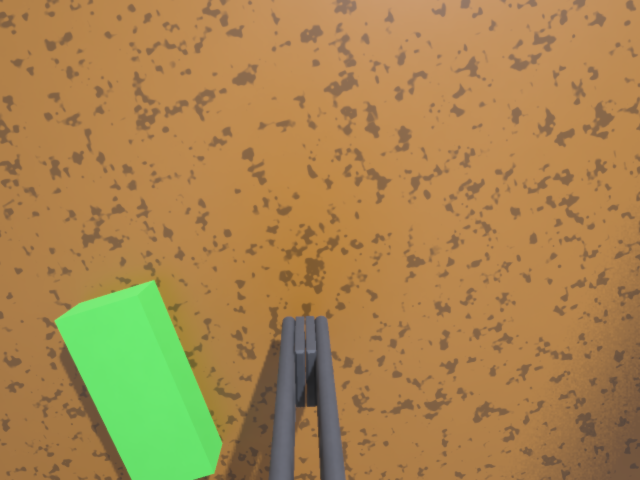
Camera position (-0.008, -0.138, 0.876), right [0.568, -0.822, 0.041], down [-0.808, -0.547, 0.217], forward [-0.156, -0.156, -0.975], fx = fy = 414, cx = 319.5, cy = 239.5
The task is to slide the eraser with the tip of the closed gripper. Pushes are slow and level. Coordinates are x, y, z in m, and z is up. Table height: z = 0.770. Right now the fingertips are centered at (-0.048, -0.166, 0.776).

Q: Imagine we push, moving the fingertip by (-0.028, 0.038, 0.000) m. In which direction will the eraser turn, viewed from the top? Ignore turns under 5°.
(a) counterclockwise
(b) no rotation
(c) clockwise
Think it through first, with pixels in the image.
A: The push goes from (305, 341) to (122, 351).
In the image, it goes mostly left.
The center of mass is at (146, 388).
The push's line passes above the center of mass.
Pushing left, above the center of mass, turns it counterclockwise.
Answer: a

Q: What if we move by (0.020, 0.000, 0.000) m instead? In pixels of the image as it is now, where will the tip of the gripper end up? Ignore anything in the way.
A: (348, 282)

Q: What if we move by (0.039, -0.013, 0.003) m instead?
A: (437, 251)

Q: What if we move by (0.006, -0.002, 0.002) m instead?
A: (324, 329)
